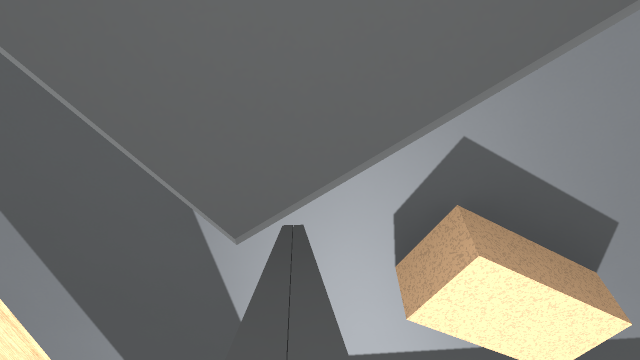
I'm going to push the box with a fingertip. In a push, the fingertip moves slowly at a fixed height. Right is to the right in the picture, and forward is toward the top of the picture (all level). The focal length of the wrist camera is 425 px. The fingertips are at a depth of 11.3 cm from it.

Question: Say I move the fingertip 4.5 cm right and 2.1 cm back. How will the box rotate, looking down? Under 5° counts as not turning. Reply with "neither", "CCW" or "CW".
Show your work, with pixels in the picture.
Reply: The push goes from (294, 239) to (448, 287).
In the picture, it goes mostly right.
The center of mass is at (508, 294). Projected to the push's height, it's at (514, 308).
The push's line passes through the center of mass.
Pushing right, through the center of mass, slides it with almost no turn.
Answer: neither
